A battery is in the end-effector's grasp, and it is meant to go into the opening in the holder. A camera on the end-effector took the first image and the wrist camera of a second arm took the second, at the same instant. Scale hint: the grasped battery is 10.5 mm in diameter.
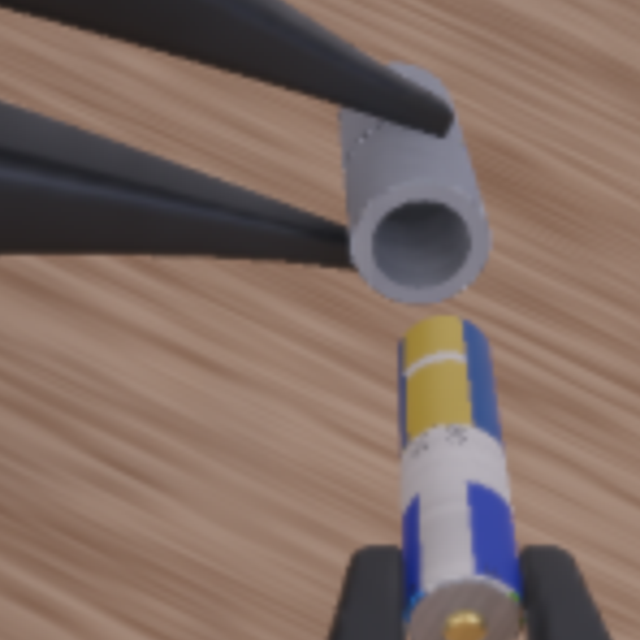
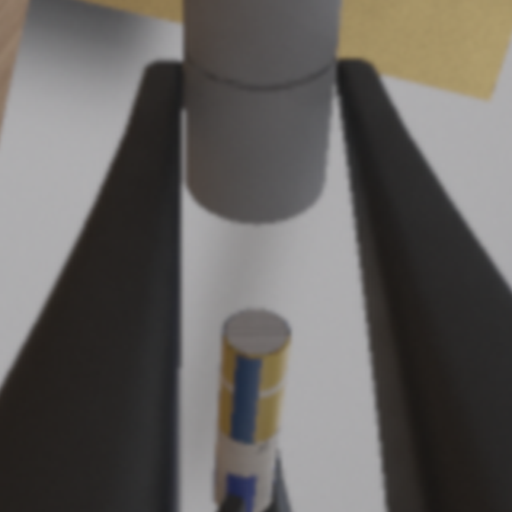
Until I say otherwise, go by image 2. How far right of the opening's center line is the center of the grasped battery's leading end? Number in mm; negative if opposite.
1.5
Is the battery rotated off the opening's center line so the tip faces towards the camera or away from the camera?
Away
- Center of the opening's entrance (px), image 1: [421, 245]
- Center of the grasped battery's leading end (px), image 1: [443, 354]
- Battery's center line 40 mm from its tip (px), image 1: [462, 593]
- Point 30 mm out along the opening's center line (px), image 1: [444, 367]
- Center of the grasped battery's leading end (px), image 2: [256, 331]
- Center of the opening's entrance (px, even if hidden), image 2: [254, 178]
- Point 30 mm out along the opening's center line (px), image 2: [247, 328]
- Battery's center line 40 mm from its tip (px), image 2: [242, 483]
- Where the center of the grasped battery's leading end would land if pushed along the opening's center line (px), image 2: [266, 182]
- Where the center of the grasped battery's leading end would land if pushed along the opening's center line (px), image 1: [420, 233]
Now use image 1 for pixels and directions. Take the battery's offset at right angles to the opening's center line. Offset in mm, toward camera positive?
1.6 mm
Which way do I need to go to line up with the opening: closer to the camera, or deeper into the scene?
Deeper into the scene.
